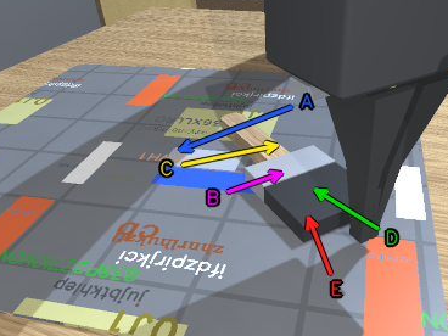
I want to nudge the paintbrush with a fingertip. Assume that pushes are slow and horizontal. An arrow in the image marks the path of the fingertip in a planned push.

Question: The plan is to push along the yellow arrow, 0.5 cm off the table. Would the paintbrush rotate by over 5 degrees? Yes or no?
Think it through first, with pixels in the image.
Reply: The push goes from (183, 164) to (276, 145).
In the image, it goes mostly right.
The center of mass is at (287, 170).
The push's line passes above the center of mass.
Pushing right, above the center of mass, turns it clockwise.
Answer: Yes
